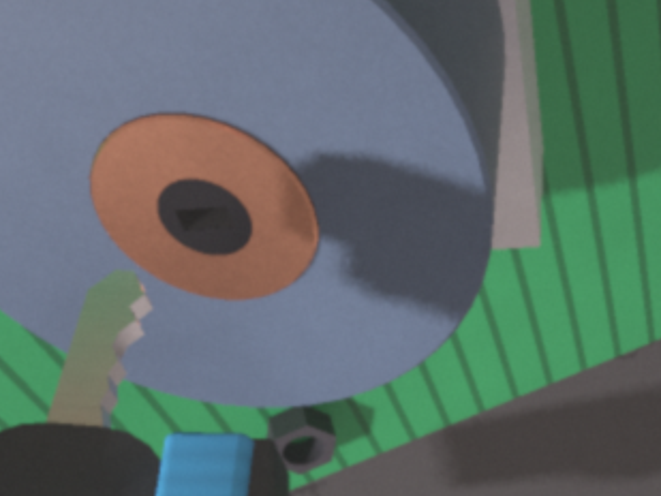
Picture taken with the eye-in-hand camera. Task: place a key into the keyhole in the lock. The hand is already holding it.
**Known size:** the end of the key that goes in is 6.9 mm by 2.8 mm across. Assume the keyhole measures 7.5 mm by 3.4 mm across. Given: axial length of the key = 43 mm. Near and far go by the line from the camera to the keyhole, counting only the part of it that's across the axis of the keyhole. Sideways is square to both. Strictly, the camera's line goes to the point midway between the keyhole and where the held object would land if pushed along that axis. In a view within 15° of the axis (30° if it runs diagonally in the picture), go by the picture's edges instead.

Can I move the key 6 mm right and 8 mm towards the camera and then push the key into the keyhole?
No. That move goes the wrong way. Swing the key's rear end 4.6° left and 11.7° towards the camera, pivoting on its tip. Twist it 8.6° counterclockwise, as seen from its rear end. Shift the key 6 mm right and 8 mm away from the camera. Then guide it straight in.

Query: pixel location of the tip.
(129, 277)

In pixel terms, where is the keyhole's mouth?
(205, 218)

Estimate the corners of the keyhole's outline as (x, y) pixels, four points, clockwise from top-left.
(174, 210), (226, 206), (235, 226), (184, 230)

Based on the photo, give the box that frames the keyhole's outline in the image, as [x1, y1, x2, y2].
[174, 206, 235, 230]

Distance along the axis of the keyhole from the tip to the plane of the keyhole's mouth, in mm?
23 mm

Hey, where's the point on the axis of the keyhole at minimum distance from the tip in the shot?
(161, 336)
